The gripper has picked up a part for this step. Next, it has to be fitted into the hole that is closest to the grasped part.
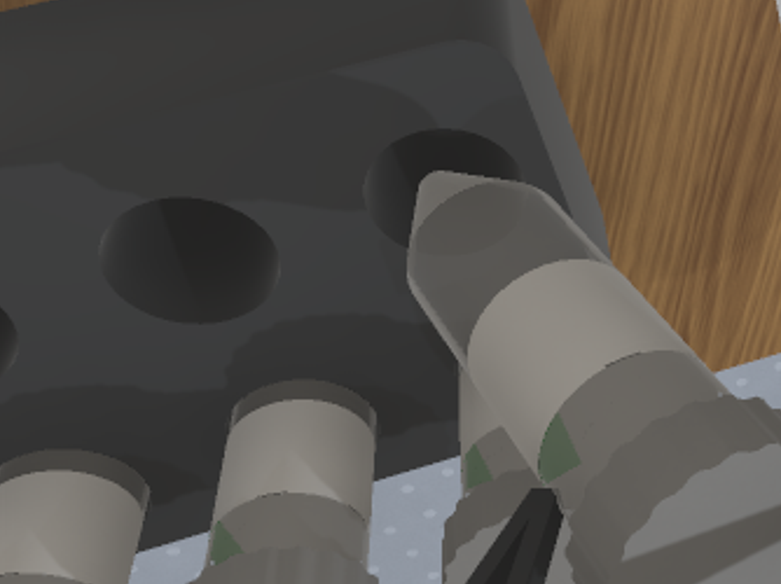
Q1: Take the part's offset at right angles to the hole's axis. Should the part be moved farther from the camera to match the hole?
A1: Yes
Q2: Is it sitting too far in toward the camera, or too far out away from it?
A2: Too far in toward the camera
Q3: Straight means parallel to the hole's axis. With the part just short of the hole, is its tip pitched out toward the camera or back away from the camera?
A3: Back away from the camera
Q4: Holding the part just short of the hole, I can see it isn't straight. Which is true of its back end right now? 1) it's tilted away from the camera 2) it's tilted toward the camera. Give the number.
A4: 2
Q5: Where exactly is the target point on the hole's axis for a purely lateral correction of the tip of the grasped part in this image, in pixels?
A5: [447, 226]
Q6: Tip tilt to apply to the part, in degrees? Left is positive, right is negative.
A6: -19°
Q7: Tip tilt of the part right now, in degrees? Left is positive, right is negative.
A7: +19°
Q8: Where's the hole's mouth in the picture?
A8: [447, 194]
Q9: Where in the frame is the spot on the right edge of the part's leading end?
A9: [457, 185]
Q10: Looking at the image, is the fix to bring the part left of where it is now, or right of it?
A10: The fix is to bring it right.
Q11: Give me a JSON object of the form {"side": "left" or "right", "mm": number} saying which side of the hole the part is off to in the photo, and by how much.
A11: {"side": "left", "mm": 1}
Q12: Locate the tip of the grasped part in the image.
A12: [437, 187]
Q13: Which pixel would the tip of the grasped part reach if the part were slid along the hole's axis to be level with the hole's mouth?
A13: [437, 157]
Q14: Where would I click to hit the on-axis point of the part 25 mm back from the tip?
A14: [495, 260]
